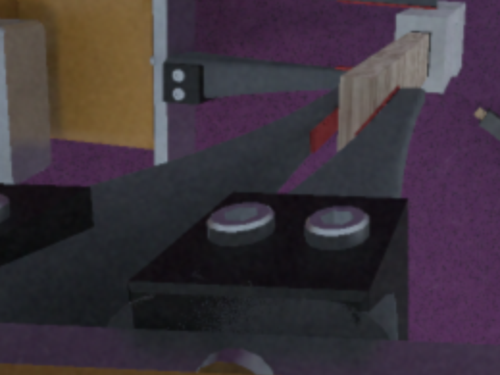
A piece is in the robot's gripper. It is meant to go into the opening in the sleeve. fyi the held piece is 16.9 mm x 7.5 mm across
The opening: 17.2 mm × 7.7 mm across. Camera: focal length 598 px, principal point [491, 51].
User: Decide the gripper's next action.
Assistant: It's lined up and straight, so guide it straight in.

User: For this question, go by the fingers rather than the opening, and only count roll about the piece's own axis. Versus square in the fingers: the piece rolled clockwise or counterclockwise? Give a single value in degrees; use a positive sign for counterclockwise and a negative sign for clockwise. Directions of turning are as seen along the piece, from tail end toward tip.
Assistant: -2.7

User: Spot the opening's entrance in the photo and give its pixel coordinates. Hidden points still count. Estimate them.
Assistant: [419, 54]

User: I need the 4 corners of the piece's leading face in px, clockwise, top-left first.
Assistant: [408, 32], [429, 33], [426, 79], [406, 77]

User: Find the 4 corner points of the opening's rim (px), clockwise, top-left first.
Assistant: [410, 30], [431, 32], [428, 77], [408, 75]

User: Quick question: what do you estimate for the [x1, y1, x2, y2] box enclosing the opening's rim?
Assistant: [408, 30, 431, 77]

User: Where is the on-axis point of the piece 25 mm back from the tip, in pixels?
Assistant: [405, 67]

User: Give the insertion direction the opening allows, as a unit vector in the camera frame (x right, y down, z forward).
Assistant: [0.03, -0.14, 0.99]

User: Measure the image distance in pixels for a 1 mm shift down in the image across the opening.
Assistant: 2.6

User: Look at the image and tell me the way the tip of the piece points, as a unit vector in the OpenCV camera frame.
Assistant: [0.03, -0.14, 0.99]

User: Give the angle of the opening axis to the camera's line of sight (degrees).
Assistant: 12.2

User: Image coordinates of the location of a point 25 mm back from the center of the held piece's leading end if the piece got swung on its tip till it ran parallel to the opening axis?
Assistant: [405, 67]

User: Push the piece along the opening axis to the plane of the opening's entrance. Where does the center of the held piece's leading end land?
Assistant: [419, 53]
